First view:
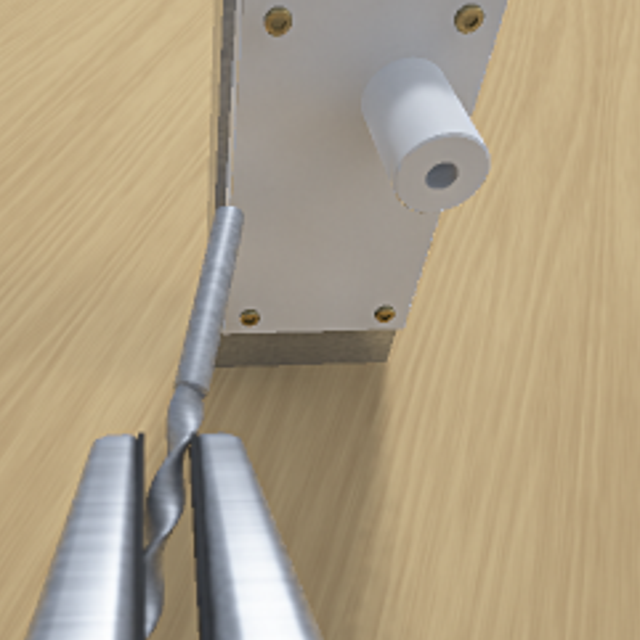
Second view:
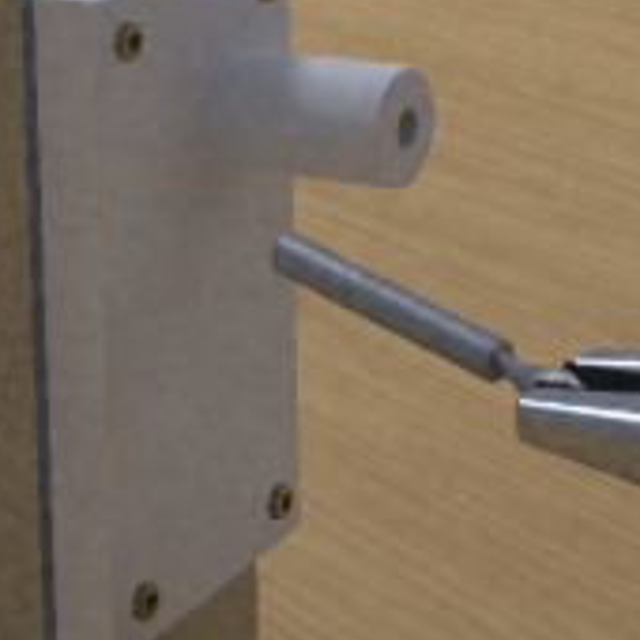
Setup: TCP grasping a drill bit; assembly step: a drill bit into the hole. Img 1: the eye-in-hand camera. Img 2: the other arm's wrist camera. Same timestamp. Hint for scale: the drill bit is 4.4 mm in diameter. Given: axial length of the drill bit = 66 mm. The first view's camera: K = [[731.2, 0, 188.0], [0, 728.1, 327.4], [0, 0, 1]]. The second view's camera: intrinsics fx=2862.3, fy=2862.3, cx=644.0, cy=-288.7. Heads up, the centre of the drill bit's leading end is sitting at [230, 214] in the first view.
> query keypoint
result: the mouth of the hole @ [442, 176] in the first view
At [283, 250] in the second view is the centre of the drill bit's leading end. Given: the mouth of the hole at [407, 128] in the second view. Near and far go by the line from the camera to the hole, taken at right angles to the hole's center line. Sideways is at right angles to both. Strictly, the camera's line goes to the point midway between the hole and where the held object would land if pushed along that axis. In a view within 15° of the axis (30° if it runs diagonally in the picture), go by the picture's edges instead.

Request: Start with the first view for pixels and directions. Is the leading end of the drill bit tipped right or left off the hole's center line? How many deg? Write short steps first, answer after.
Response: Leading end at [230, 214]
50 mm back along its center line: [152, 559]
If it were straight, that would be at [274, 533]
The difference has a component of 136.0 px left
At about 9.49 px/mm, that's 136.0 / 9.49 = 14.3 mm
Its tail end leans asin(14.3 / 50) = 17° that way, so its leading end points right
Final answer: 17° right
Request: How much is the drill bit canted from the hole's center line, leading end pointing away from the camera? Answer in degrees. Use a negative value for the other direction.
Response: -5
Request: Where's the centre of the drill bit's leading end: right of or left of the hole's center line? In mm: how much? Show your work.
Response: Leading end at [230, 214], hole at [442, 176]
Gap along the axis ≈ 1.7 mm
Pushed straight in, it lands at [229, 206]
Its miss has a component of 212.4 px left
Scale that way ≈ 7.19 px/mm
Offset = 212.4 / 7.19 = 29.5 mm
Final answer: 29.5 mm left
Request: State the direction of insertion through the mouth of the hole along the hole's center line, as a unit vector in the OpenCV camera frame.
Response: [-0.04, -0.72, 0.69]
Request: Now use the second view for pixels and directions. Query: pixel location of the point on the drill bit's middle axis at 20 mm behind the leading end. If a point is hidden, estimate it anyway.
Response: [428, 325]
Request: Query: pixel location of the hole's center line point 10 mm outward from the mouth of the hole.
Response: [488, 138]
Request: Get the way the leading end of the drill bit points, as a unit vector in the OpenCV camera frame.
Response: [-0.78, -0.26, 0.57]
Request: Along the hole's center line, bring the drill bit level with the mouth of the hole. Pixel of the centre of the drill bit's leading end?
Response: [268, 248]
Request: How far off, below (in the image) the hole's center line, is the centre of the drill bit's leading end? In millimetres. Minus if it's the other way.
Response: 14.4
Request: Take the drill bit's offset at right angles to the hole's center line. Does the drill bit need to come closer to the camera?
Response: No.
